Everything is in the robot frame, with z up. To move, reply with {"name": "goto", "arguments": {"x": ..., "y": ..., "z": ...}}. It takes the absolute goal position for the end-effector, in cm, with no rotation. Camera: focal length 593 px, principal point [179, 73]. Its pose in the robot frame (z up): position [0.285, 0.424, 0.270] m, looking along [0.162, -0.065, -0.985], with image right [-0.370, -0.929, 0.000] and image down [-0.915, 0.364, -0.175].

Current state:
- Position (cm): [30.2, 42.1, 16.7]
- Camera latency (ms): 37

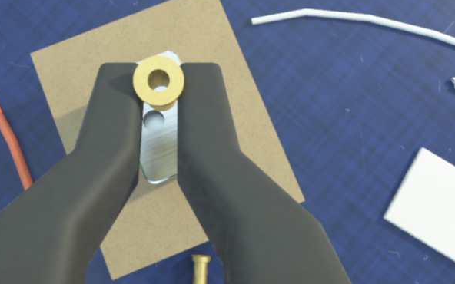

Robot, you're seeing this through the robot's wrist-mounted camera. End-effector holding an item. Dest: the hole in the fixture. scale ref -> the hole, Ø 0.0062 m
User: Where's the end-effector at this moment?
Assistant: [30.2, 42.1, 16.7]
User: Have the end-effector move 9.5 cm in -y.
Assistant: {"name": "goto", "arguments": {"x": 30.2, "y": 32.6, "z": 16.7}}
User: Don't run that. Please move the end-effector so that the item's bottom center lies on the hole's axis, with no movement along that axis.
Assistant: {"name": "goto", "arguments": {"x": 30.4, "y": 42.4, "z": 16.7}}
